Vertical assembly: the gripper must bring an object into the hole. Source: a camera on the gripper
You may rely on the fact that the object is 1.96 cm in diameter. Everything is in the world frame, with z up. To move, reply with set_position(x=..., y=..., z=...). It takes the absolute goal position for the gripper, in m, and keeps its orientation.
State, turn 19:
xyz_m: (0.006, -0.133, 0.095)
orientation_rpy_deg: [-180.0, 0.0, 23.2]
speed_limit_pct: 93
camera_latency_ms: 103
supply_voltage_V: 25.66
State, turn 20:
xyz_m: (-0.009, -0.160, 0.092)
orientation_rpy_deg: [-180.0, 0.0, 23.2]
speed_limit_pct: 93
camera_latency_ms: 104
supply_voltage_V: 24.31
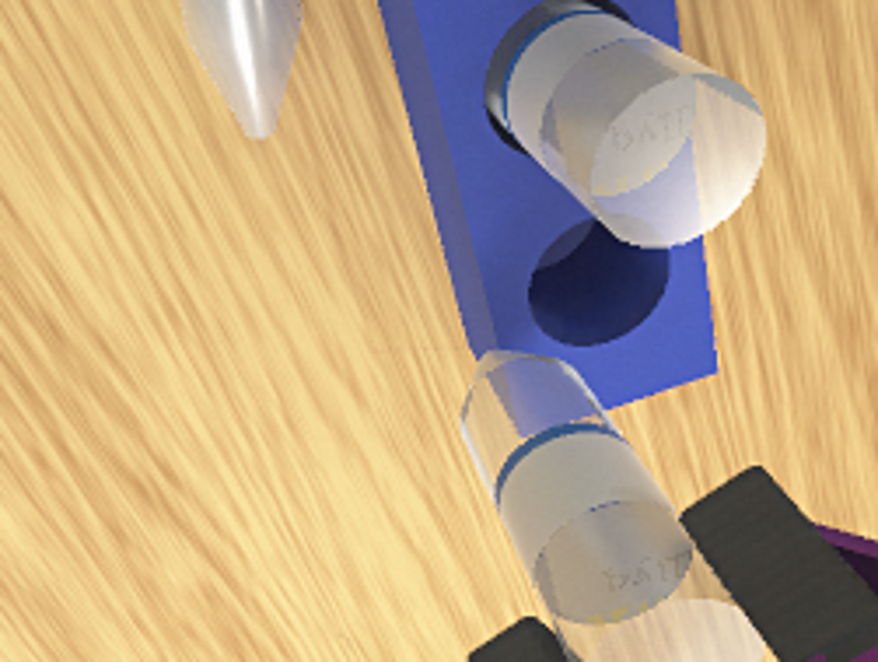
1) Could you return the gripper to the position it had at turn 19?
set_position(x=0.006, y=-0.133, z=0.095)
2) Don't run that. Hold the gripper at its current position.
set_position(x=-0.009, y=-0.160, z=0.092)
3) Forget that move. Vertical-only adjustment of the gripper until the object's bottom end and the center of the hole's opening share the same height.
set_position(x=-0.009, y=-0.160, z=0.090)
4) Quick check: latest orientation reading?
[-180.0, 0.0, 23.2]
